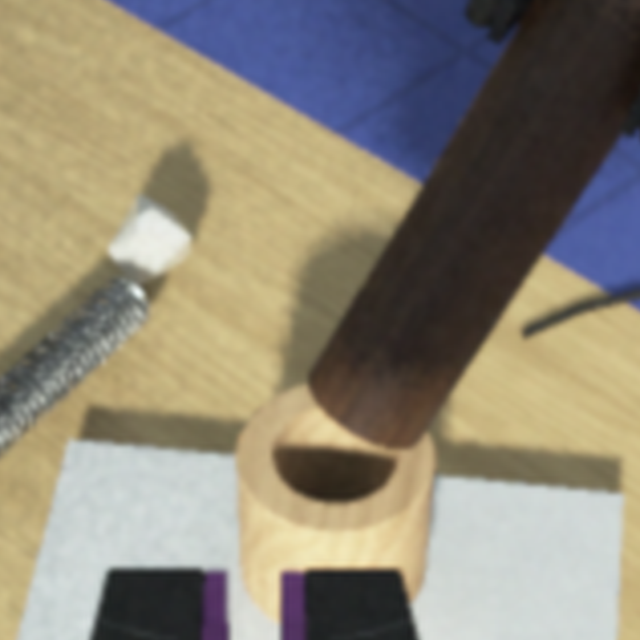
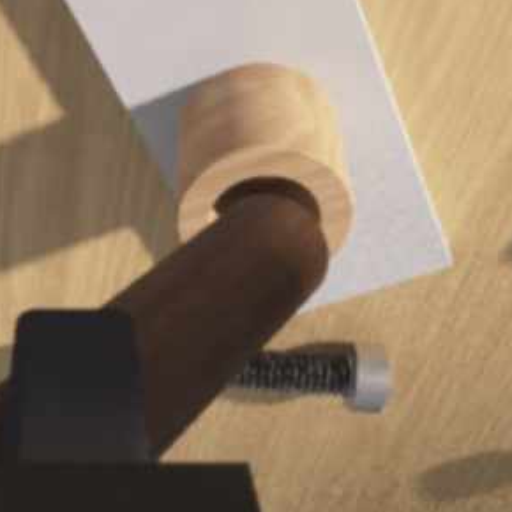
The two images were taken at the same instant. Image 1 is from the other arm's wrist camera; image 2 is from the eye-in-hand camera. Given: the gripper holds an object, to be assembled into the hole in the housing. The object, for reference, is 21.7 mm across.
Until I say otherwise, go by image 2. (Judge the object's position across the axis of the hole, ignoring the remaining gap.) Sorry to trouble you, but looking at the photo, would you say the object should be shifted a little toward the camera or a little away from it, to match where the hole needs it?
away
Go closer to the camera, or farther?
Farther.
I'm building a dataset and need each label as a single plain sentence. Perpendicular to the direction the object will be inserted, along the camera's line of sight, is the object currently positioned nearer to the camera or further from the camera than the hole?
It is positioned nearer to the camera.
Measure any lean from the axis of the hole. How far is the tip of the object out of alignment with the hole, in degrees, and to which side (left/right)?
24 degrees, right
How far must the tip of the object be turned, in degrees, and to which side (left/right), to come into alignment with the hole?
24 degrees, left
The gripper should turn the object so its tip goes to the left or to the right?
So the tip goes to the left.
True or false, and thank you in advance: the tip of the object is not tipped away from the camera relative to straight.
False
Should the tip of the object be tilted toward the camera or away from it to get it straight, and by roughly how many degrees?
Toward the camera, 20°
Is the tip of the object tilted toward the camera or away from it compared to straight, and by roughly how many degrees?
Away from the camera, 20°
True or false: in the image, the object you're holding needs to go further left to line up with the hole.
True
